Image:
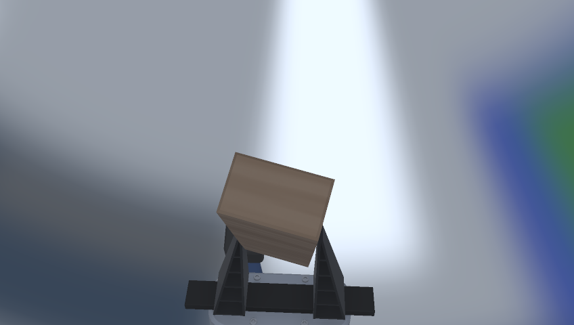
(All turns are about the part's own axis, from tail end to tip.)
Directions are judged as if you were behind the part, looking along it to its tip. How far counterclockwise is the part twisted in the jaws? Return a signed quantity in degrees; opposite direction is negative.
14
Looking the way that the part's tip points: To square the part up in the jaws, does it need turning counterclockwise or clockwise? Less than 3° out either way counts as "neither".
clockwise
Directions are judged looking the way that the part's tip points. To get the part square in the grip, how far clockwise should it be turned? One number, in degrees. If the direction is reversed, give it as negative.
14
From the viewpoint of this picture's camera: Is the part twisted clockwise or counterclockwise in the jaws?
clockwise
